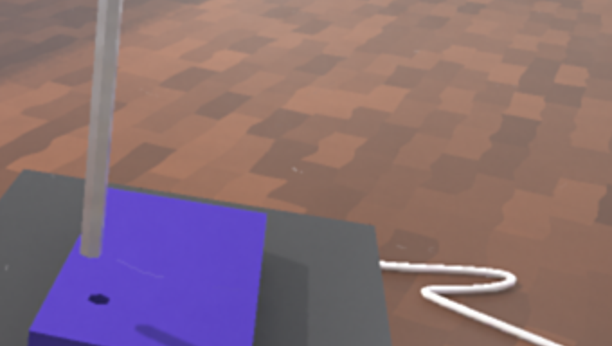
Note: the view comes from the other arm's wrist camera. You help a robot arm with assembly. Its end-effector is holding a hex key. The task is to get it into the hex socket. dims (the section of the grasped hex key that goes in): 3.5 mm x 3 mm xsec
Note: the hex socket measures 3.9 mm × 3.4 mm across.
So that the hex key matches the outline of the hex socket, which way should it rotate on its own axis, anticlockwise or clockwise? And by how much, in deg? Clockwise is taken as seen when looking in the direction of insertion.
Unclear from this view: probably between 14 degrees clockwise and 24 degrees anticlockwise. I'd look again from closer, or from another side.
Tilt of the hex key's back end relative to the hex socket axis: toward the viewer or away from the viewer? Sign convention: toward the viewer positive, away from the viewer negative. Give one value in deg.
-2
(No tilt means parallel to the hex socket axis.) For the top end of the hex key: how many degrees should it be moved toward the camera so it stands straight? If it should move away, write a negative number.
+2°
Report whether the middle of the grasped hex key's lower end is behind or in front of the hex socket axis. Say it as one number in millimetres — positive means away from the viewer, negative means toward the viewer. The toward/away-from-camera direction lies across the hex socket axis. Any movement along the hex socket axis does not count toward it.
-2
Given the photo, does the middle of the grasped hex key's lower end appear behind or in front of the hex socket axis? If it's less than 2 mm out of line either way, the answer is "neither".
neither
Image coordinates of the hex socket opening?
[98, 299]
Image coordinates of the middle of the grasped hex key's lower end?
[90, 254]
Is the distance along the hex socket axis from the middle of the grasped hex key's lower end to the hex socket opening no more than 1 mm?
No
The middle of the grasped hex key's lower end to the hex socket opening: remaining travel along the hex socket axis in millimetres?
9 mm
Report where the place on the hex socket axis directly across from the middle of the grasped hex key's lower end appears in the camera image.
[105, 252]
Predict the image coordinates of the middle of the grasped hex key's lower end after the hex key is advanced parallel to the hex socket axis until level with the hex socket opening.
[84, 302]
